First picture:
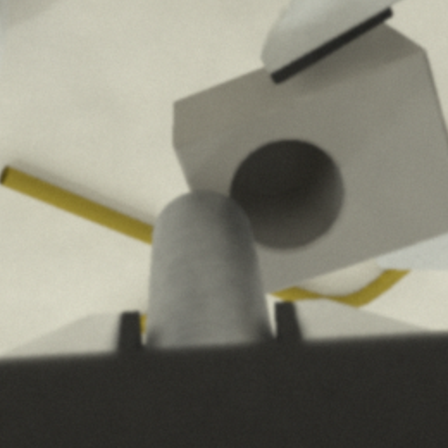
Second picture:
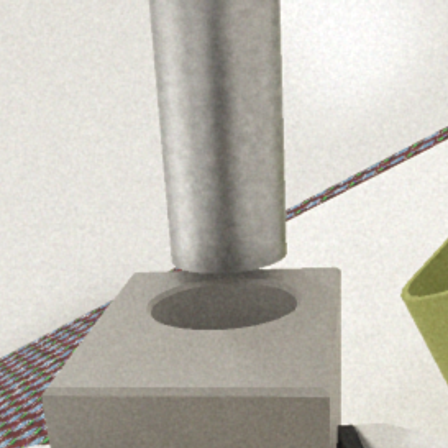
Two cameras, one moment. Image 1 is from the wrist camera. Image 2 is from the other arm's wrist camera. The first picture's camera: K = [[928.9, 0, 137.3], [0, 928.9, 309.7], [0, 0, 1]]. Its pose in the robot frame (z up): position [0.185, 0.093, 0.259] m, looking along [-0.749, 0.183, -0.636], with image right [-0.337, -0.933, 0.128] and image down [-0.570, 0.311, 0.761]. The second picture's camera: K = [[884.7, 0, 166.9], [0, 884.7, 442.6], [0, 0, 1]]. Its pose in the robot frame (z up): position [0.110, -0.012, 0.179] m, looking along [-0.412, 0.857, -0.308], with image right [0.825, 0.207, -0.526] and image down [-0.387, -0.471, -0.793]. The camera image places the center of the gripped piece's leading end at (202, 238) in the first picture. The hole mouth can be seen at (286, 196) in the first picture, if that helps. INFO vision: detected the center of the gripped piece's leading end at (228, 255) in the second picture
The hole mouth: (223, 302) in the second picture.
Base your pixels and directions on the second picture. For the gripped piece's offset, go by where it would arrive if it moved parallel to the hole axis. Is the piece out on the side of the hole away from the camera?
Yes
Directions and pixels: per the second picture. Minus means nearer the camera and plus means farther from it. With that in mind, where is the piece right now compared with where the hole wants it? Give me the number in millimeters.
+14.7 mm
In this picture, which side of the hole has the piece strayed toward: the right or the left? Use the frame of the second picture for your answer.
It has strayed toward the right.
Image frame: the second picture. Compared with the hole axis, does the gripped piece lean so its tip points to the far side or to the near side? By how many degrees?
0°
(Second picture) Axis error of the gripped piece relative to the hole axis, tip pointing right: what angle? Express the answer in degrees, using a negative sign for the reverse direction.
0
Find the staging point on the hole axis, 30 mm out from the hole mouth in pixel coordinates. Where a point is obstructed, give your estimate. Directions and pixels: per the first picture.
(311, 267)
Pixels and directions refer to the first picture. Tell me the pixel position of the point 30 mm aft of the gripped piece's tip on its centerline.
(207, 316)
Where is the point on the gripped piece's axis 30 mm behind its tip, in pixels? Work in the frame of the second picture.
(215, 16)
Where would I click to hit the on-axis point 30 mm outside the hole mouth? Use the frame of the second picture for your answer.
(207, 39)
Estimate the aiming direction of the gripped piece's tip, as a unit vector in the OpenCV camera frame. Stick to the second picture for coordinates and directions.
[0.09, 0.88, 0.46]
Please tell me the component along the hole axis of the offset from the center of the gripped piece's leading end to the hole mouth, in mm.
1.6 mm
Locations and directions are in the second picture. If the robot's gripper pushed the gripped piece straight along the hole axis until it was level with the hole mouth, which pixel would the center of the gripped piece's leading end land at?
(229, 267)
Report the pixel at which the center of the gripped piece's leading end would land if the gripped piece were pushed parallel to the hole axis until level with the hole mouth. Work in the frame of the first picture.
(202, 234)
